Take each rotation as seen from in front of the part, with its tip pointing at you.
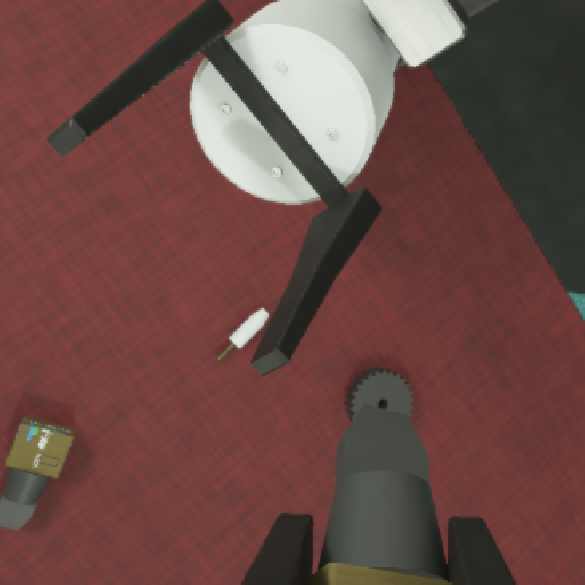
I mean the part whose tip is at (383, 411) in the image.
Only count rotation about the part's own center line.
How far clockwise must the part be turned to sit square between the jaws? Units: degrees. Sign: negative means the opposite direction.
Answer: 26

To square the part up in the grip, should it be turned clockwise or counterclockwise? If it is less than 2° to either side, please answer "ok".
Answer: Clockwise
